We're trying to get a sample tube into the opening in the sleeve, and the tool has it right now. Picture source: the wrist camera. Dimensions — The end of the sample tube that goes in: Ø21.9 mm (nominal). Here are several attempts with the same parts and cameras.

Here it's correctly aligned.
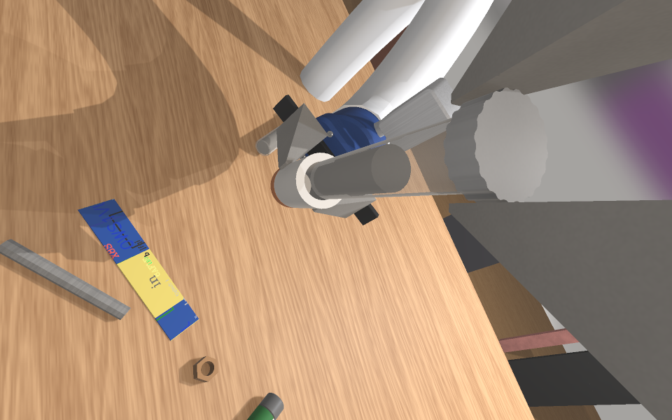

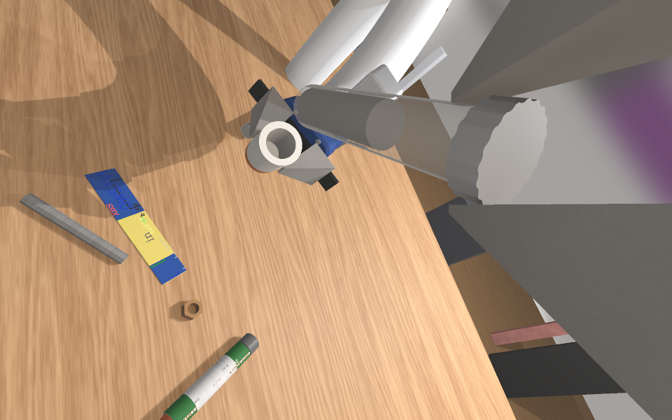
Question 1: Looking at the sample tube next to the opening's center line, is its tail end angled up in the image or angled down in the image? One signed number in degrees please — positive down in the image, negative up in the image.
22

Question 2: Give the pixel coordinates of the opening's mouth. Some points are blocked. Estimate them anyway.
(281, 143)

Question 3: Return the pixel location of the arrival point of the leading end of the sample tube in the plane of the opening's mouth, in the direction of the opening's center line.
(276, 135)
